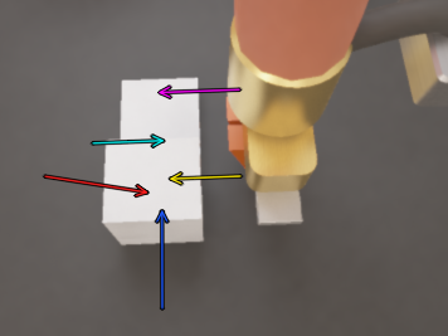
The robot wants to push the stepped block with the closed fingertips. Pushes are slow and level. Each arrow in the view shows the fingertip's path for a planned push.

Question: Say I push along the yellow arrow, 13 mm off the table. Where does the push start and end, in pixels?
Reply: From (240, 176) to (171, 178)

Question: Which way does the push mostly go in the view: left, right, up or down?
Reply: left

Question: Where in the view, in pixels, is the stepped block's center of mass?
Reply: (158, 174)

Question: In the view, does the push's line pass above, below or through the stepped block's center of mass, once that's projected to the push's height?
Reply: Through it

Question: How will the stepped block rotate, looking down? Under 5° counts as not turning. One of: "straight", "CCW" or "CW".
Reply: straight
